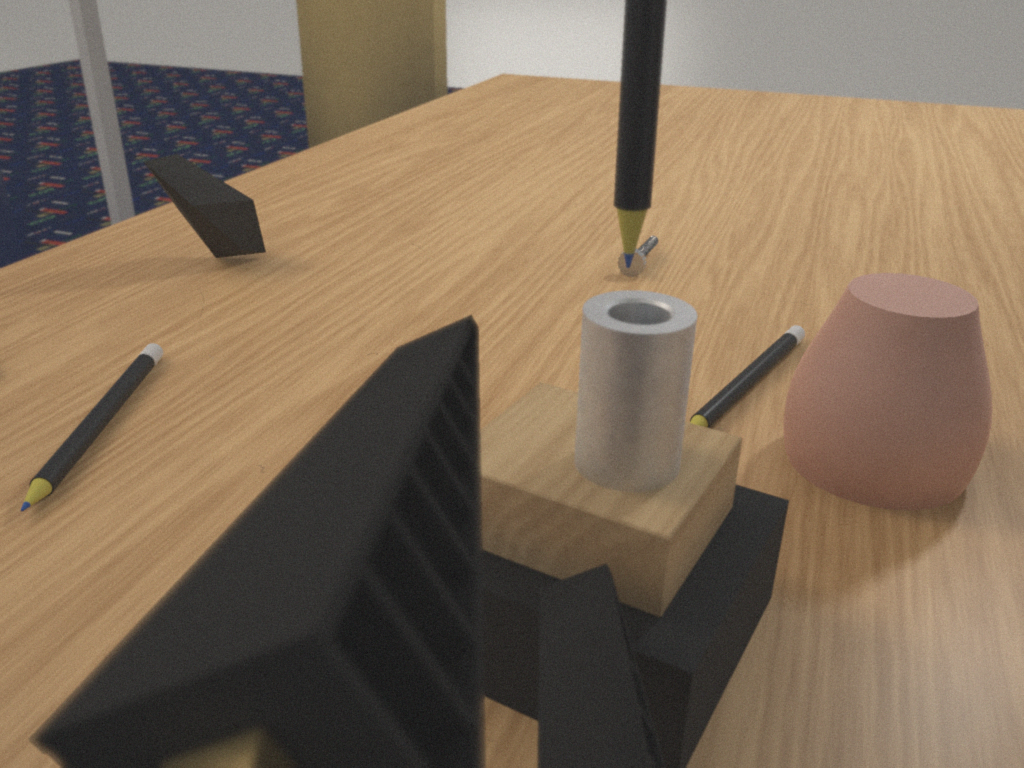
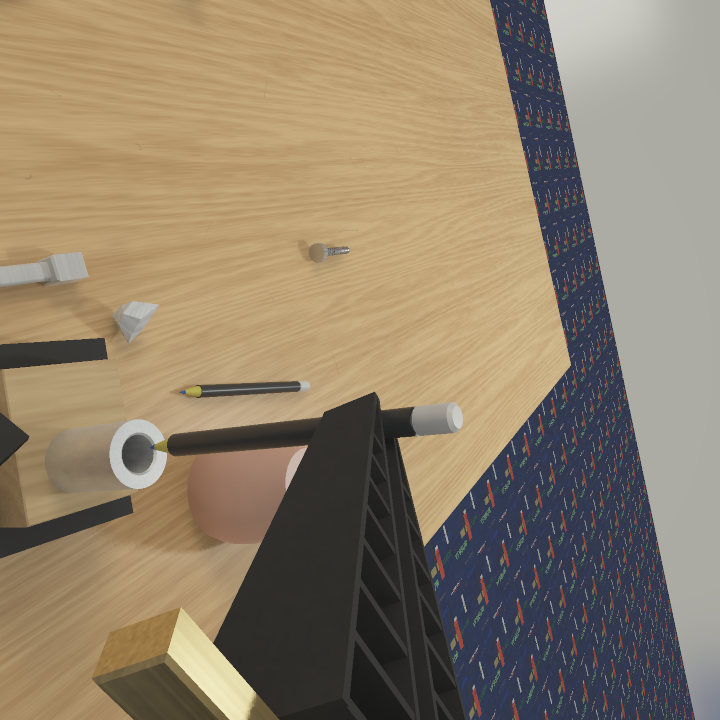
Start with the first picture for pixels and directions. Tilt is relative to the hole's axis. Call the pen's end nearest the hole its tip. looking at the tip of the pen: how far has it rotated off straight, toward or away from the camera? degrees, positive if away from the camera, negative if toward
+2°
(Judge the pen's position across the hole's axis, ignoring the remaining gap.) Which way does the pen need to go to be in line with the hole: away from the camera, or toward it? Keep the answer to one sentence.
It needs to go away from the camera.
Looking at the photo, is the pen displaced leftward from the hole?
Yes
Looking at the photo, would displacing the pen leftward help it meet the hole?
No
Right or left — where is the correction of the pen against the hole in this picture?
Right
